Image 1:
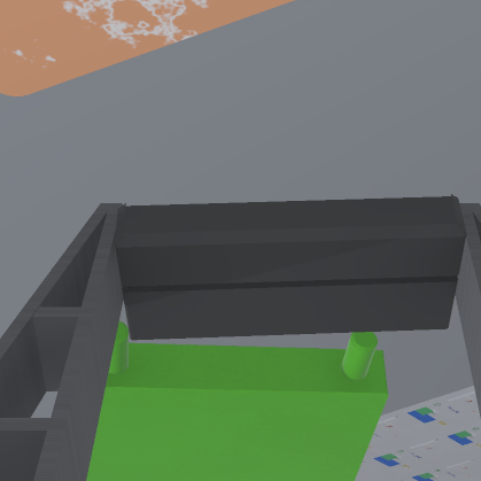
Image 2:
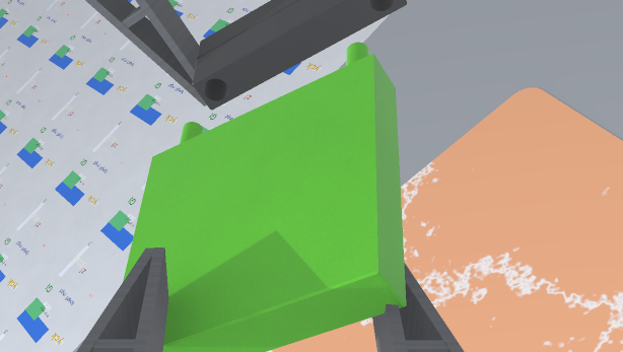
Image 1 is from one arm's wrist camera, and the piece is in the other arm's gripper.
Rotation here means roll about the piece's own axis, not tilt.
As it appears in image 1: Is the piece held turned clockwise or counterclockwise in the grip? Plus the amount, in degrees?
32° clockwise
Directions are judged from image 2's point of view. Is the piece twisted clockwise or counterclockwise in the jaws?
Counterclockwise
